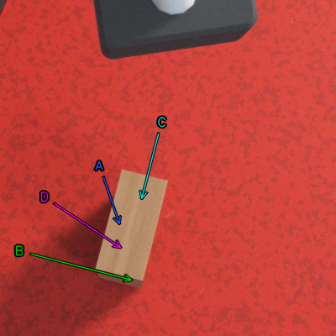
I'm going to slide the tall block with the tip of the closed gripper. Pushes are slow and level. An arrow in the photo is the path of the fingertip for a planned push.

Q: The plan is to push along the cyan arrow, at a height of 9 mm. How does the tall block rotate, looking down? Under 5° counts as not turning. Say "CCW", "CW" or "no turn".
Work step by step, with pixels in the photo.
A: The push goes from (158, 133) to (141, 198).
In the photo, it goes mostly down.
The center of mass is at (131, 231). Projected to the push's height, it's at (131, 236).
The push's line passes through the center of mass.
Pushing down, through the center of mass, slides it with almost no turn.
Answer: no turn
